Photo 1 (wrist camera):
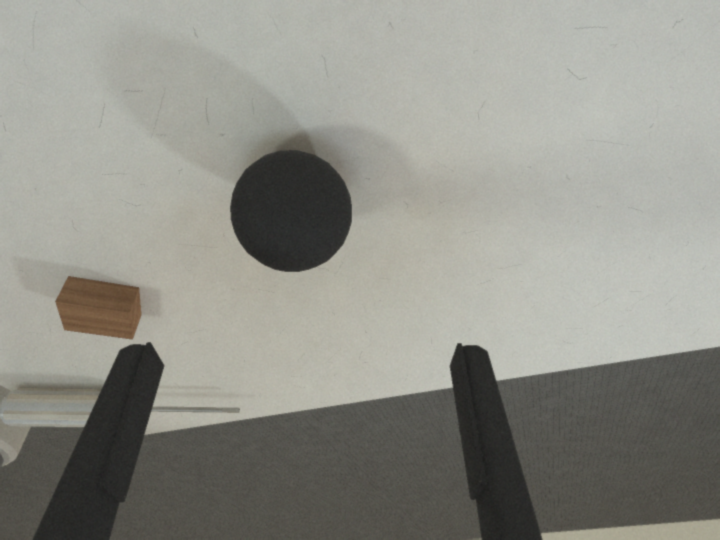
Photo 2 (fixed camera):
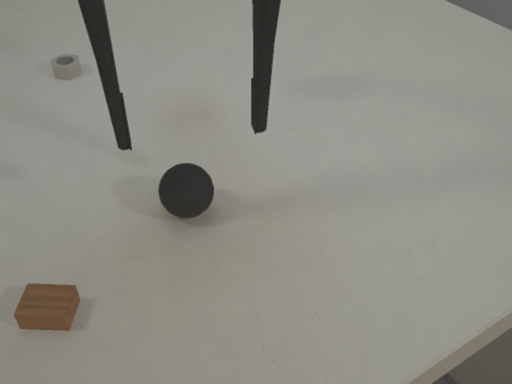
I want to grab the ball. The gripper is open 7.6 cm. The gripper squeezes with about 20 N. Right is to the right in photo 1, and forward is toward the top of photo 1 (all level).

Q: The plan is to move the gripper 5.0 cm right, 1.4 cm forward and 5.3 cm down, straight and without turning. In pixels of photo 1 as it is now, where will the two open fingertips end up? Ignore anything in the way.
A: (351, 179) and (594, 182)

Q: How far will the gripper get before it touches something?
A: About 4.1 cm
